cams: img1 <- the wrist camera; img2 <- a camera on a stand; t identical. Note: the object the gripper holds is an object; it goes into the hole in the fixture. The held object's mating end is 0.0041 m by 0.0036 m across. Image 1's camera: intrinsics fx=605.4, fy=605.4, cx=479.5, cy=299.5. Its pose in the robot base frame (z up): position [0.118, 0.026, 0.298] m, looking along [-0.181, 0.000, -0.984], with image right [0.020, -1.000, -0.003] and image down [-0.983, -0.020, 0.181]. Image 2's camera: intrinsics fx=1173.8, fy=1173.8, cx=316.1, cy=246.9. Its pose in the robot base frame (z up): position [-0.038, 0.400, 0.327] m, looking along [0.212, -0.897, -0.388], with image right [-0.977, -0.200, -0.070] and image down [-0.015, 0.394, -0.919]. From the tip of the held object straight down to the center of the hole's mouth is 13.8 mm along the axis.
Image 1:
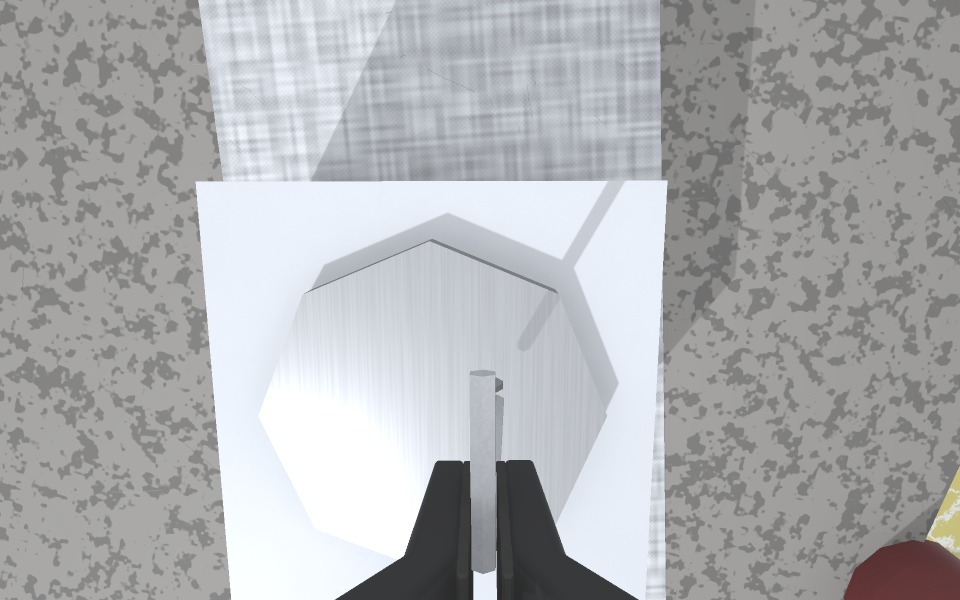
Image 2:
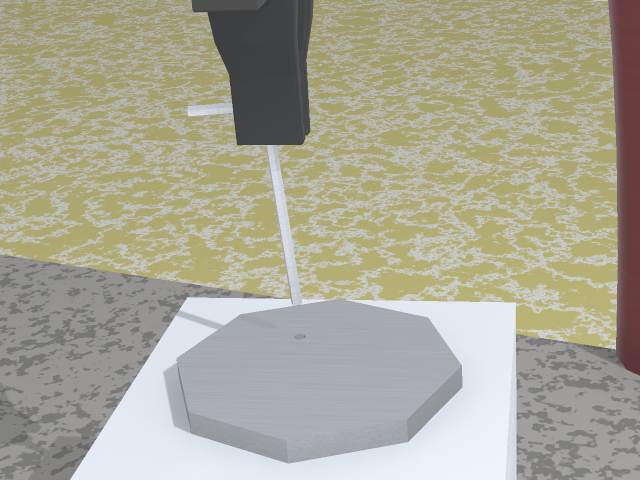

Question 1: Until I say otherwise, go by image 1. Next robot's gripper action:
Swing the object's tail end 3° right and 4° away from the camera, pivoting on its tip. Then push it straight in.
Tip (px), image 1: (497, 401)
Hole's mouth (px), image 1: (496, 384)
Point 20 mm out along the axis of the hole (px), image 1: (497, 409)
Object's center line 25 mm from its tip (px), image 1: (494, 432)
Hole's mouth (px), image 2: (299, 336)
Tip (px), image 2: (296, 303)
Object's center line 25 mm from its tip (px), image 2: (286, 242)
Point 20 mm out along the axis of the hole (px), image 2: (295, 288)
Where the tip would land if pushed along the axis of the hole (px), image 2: (299, 336)
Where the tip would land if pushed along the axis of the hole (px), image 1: (496, 385)
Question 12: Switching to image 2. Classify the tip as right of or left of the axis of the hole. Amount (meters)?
Right, 0.0001 m
